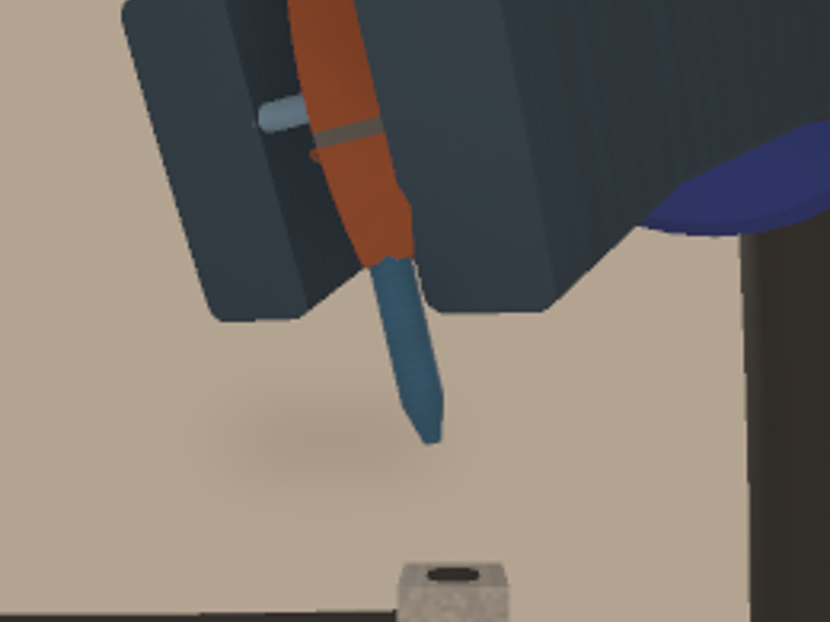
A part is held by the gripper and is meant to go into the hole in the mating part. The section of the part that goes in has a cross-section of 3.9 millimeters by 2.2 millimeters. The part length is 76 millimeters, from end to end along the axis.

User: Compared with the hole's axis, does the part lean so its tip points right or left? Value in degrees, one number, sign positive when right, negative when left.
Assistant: 13
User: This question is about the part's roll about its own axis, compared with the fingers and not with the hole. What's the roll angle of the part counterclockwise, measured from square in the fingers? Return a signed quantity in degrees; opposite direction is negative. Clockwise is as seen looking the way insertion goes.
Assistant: 27
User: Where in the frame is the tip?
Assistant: (433, 442)
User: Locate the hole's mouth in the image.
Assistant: (453, 574)
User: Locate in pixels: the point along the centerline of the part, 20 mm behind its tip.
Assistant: (347, 77)
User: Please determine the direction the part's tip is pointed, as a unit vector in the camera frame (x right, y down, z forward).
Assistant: [0.22, 0.96, 0.17]
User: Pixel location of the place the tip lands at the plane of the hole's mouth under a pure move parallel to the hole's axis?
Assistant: (433, 573)
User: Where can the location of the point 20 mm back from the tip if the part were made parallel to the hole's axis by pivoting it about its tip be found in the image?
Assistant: (433, 74)
